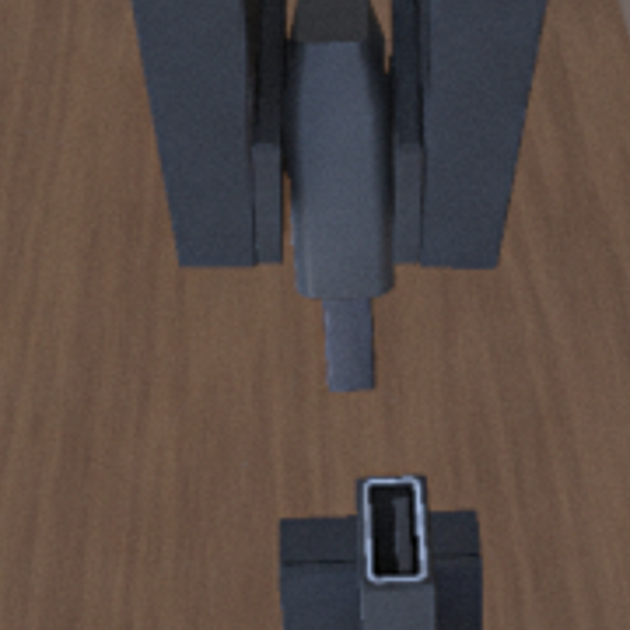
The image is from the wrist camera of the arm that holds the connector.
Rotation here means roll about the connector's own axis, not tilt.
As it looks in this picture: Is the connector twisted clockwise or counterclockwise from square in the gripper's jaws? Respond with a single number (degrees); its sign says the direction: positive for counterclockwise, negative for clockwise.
0
